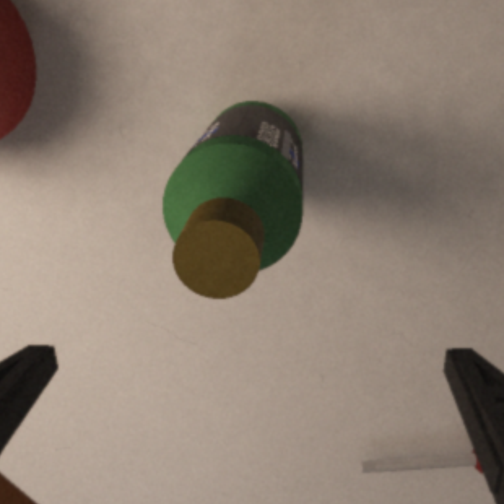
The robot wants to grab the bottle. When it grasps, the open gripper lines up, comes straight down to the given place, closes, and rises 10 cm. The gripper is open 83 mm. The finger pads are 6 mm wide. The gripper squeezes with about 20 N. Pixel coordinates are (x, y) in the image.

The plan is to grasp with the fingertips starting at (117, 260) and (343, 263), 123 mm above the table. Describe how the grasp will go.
It slips out as the fingers close.
